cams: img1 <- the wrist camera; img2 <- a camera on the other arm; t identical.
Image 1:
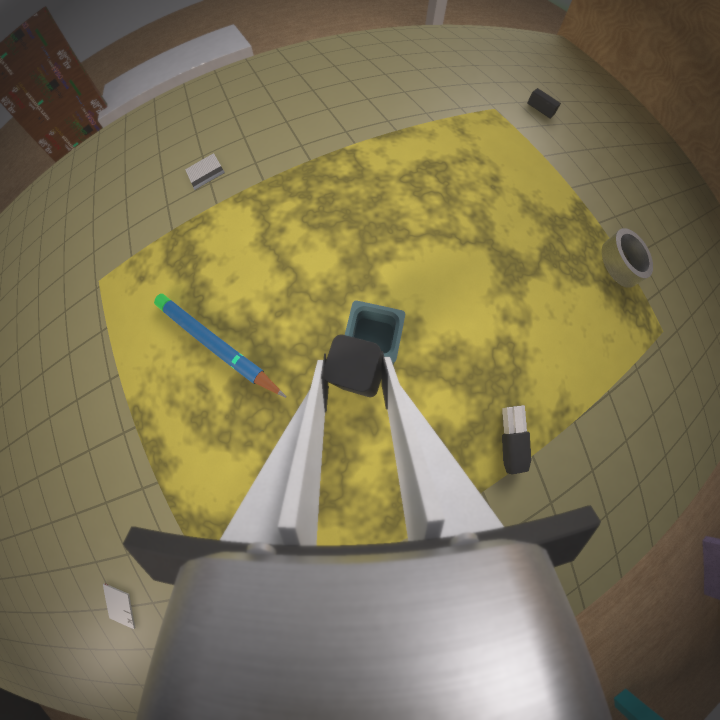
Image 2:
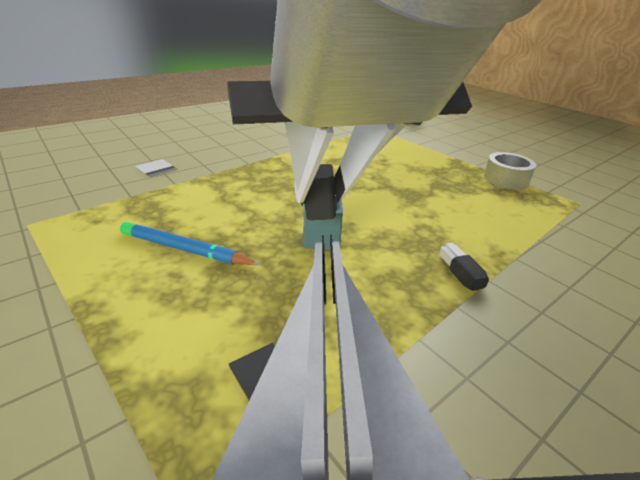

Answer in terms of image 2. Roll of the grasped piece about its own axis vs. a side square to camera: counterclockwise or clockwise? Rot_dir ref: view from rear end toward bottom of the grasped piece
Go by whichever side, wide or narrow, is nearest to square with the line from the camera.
Clockwise
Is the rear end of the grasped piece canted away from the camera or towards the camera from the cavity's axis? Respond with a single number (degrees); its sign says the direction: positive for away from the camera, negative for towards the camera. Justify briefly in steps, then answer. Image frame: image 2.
If it were straight, the grasped piece would be seen about 60° from end-on
It's seen about 57° from end-on
Its rear end leans 60 - 57 = 3° towards the camera, so its bottom points away from the camera
Answer: -3
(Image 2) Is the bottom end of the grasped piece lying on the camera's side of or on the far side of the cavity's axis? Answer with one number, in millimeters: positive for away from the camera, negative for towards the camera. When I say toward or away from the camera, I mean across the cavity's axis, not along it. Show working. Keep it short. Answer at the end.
Image 2: bottom at (321, 211), cavity at (323, 202)
Image 1: bottom at (361, 373), cavity at (374, 330)
Let g be the gap along the axis, d the offset away from image 2's camera, and s the offset to the right in image 2
s ≈ -0.7 mm
In image 2 it looks -5.8 mm out along the axis: 0.88 g + 0.48 d = -5.8
In image 1 it looks -19.8 mm out along the axis: 0.29 g + 0.96 d - 0.05 s = -19.8
Solving: g = 5.6 mm, d = -22.4 mm
Answer: -22.4
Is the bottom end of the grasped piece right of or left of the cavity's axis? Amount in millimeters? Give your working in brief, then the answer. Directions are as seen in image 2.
Bottom at (321, 211), cavity at (323, 202)
Gap along the axis ≈ 5.6 mm
Pushed straight in, it lands at (321, 219)
Its miss has a component of 1.0 px left
Scale that way ≈ 1.51 px/mm
Offset = 1.0 / 1.51 = 0.7 mm
Answer: 0.7 mm left
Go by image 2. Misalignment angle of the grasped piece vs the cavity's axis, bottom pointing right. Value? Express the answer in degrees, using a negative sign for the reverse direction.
8
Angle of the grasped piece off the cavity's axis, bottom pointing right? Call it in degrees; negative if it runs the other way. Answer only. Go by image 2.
8
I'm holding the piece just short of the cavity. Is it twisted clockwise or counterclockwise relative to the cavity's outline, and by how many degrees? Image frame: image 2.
Clockwise, 4 degrees.
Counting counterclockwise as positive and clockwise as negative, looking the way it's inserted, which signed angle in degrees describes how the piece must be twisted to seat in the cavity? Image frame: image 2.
4°
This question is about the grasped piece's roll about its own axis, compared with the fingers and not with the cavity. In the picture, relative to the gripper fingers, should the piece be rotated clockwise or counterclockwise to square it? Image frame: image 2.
It should be rotated counterclockwise.
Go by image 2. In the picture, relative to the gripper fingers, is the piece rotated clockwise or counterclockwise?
It's rotated clockwise.
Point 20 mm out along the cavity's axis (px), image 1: (376, 317)
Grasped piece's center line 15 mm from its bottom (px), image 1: (356, 368)
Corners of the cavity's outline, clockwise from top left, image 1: (358, 307), (397, 316), (389, 354), (349, 345)
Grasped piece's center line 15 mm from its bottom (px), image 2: (319, 191)
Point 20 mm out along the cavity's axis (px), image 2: (324, 176)
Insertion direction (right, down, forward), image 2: [-0.05, 0.83, 0.56]
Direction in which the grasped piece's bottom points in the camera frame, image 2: [0.09, 0.80, 0.59]
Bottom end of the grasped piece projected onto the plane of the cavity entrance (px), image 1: (361, 375)
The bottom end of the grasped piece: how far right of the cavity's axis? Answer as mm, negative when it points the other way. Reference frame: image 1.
-6.1
